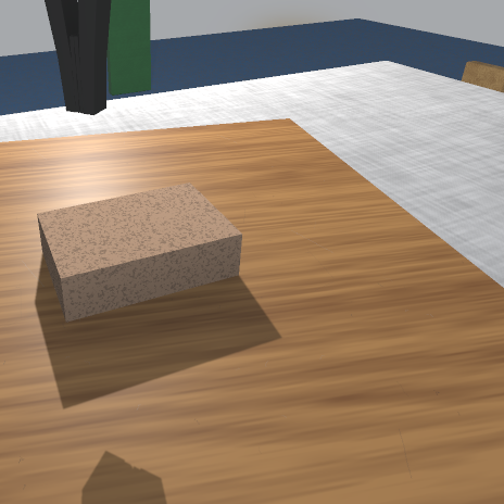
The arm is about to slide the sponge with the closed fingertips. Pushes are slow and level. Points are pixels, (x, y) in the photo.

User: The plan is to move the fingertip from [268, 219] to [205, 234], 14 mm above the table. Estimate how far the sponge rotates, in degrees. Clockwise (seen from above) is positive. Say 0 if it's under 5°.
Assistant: 0
